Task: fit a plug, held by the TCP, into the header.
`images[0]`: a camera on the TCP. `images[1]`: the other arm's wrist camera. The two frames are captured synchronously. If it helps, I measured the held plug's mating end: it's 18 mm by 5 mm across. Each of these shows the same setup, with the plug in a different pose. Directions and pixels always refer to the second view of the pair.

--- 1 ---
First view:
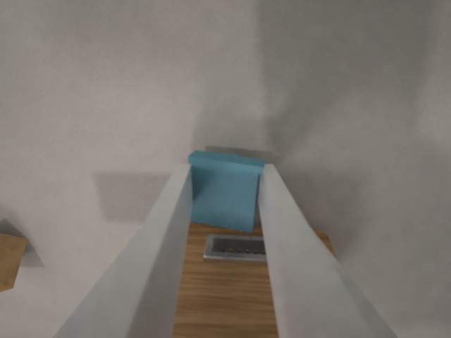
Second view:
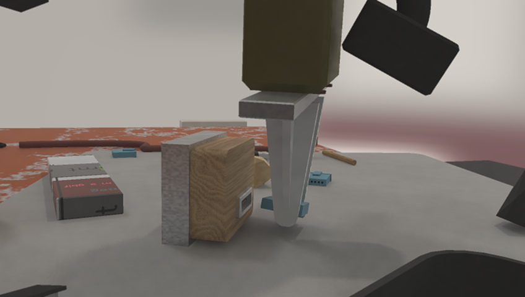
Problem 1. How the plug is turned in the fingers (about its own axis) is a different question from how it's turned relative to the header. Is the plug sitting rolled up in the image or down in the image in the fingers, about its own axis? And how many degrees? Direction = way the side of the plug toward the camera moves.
Up, 14.5°
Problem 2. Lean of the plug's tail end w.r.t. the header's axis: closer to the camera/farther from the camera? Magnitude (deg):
Closer, 1.5°
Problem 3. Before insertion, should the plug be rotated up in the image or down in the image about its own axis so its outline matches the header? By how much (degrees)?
Down, 10.3°
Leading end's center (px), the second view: [265, 201]
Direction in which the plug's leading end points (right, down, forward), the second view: [-0.95, -0.16, 0.25]

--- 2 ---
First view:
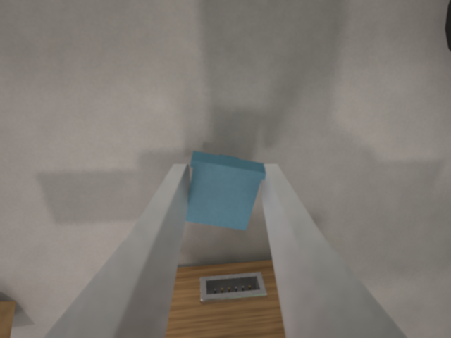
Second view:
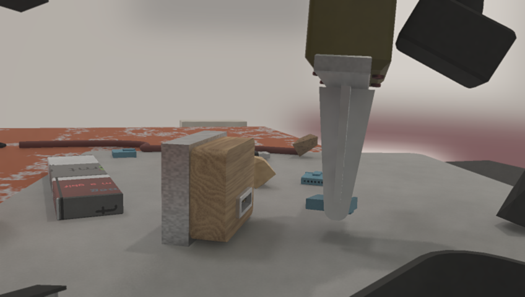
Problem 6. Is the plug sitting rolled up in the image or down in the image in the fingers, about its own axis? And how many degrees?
Up, 0.1°
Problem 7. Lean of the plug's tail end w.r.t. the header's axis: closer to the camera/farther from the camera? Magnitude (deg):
Closer, 11.0°
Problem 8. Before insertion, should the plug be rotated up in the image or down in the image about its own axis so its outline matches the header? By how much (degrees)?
Down, 6.3°
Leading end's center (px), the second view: [311, 201]
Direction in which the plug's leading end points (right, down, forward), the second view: [-0.92, -0.05, 0.40]
